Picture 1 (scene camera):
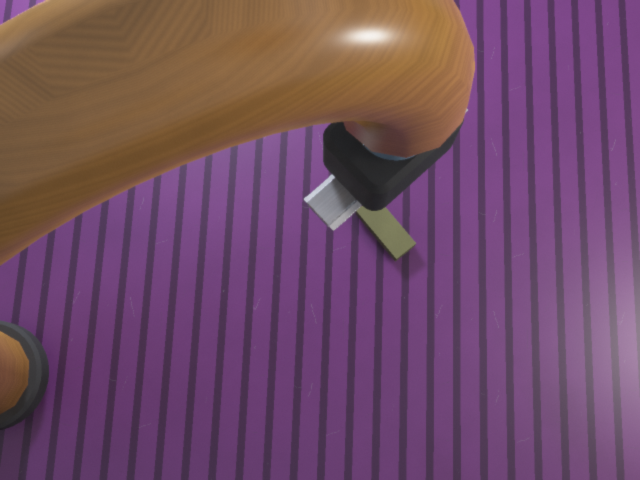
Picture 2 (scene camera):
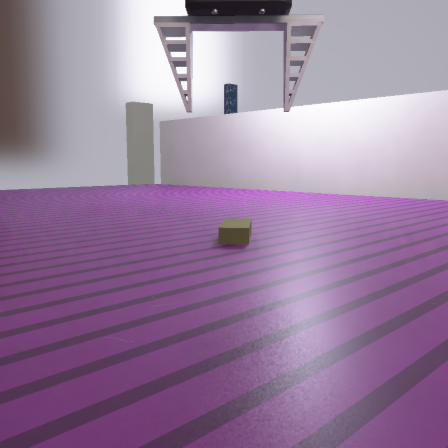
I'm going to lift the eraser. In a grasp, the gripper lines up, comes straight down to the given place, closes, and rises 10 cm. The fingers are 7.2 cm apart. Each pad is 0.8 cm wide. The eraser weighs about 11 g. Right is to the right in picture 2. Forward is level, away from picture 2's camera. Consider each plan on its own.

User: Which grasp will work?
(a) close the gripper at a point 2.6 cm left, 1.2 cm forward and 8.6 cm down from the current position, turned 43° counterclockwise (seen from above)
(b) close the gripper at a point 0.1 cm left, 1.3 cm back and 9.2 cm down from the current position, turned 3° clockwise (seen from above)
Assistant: (b)

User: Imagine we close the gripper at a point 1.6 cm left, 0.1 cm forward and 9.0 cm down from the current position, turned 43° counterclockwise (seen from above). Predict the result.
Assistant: A finger catches its edge, and pushes it aside.

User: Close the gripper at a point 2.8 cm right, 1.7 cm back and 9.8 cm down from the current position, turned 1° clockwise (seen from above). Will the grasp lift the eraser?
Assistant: No

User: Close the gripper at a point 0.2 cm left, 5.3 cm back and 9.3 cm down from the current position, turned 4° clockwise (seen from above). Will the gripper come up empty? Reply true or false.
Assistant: true

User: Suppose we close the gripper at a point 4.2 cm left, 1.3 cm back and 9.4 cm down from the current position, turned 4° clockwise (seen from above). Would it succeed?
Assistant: No.

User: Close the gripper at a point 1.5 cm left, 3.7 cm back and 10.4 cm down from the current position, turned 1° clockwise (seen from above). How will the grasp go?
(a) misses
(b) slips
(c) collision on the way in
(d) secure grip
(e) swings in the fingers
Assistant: c
